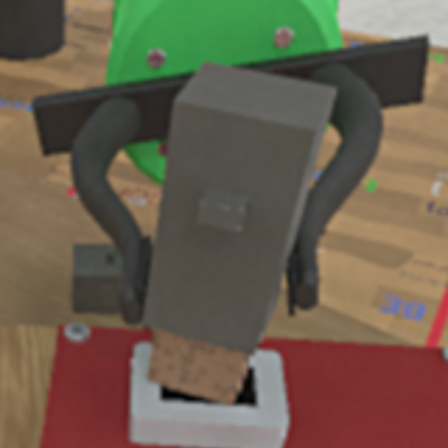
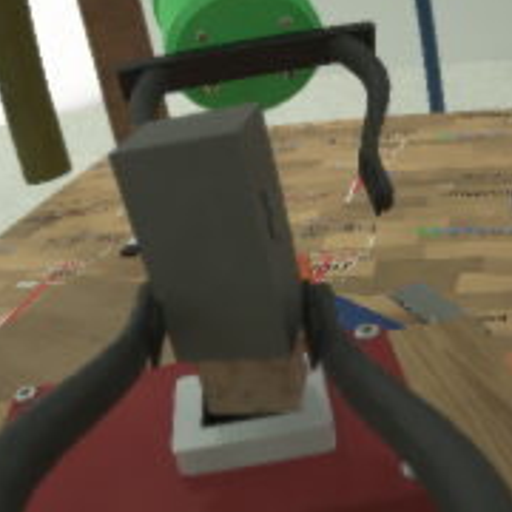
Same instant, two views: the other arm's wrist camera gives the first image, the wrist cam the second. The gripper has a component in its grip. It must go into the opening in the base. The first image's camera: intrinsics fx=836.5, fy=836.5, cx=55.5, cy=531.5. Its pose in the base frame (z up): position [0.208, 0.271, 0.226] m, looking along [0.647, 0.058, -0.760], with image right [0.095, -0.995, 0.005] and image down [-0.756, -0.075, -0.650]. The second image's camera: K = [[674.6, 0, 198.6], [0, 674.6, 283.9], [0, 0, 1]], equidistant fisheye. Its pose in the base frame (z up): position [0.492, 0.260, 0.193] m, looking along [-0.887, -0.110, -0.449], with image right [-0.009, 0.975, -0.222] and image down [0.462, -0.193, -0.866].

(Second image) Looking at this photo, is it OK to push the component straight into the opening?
No. Tilt the component's rear end 2° right, pivoting on its tip. Twist it 17° counterclockwise, as seen from its rear end. Move the component 2.8 mm left and 0.8 mm farther from the camera. Then slide it straight in.
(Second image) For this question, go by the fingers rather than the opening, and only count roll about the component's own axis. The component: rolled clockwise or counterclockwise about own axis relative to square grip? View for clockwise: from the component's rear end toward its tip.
clockwise
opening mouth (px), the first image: x=208, y=383
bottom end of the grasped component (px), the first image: x=196, y=377
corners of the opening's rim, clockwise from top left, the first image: x=163, y=362, x=252, y=368, x=255, y=405, x=162, y=399
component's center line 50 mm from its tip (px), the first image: x=240, y=173
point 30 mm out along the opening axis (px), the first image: x=228, y=271
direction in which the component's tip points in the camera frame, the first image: [-0.04, 0.65, 0.76]
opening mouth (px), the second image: x=249, y=399
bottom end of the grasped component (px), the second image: x=260, y=395
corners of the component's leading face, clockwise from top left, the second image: x=227, y=380, x=306, y=377, x=297, y=412, x=212, y=413
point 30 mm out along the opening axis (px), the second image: x=222, y=288
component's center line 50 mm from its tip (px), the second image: x=205, y=196
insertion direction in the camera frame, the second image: [0.22, 0.87, 0.45]
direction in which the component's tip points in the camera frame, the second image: [0.26, 0.86, 0.44]
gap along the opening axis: 1.0 mm
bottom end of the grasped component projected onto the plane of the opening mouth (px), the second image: x=261, y=399
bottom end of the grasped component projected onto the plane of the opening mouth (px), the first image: x=196, y=381
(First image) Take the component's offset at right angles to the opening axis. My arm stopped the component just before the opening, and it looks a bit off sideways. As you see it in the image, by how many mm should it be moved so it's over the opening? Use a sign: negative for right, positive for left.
-2.9 mm
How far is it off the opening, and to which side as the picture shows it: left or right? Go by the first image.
2.9 mm to the left
